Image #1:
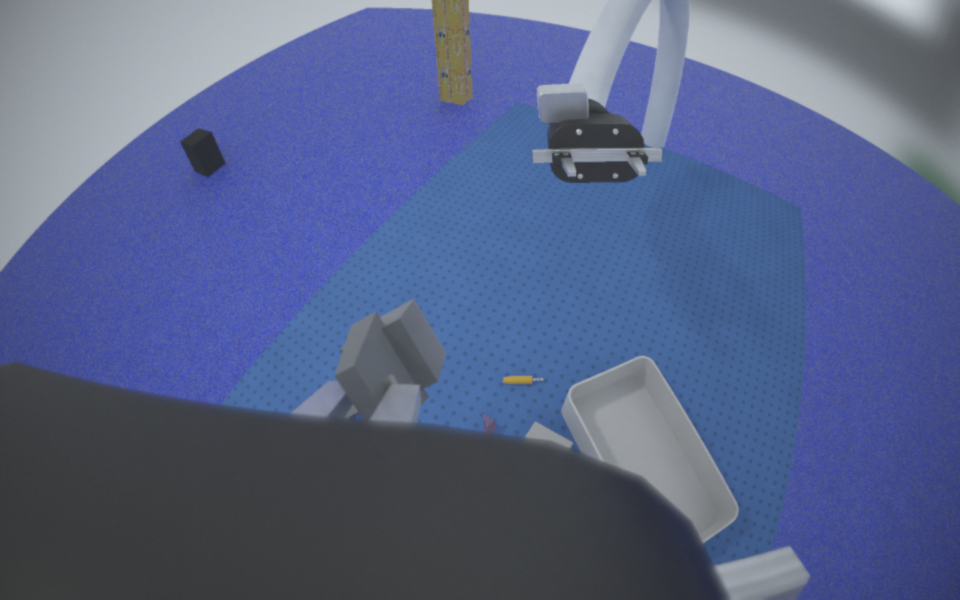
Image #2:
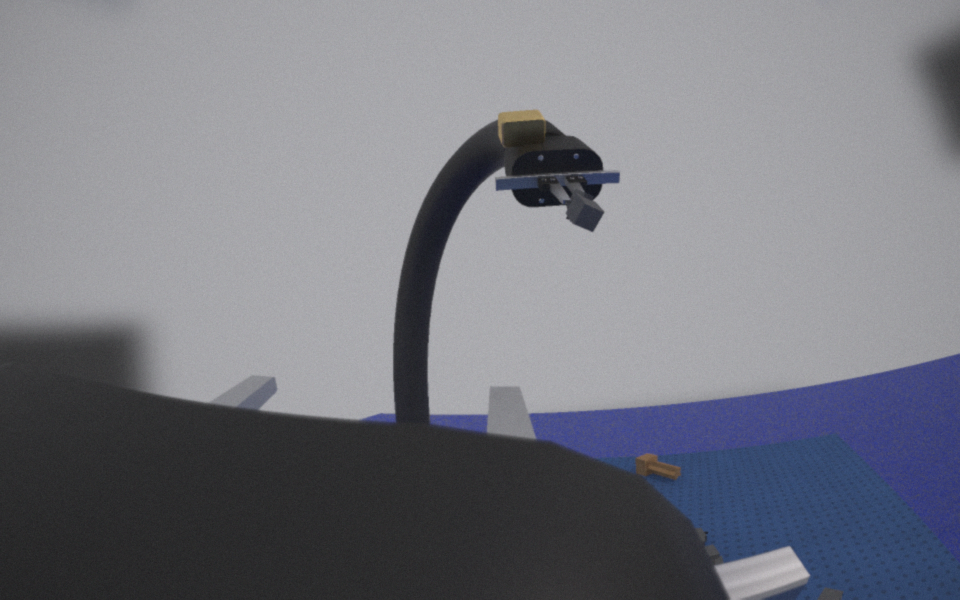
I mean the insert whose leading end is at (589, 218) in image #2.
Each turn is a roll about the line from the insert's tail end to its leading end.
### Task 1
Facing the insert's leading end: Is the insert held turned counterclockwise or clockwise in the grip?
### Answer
clockwise

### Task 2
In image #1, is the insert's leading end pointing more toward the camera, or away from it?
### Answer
away

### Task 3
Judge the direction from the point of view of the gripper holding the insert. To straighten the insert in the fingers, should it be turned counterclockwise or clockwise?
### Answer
clockwise

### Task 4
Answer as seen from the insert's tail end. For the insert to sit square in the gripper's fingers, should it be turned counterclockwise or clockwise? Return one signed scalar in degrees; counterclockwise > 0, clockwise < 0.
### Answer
-28

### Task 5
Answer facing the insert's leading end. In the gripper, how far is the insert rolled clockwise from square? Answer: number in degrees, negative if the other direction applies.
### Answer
28
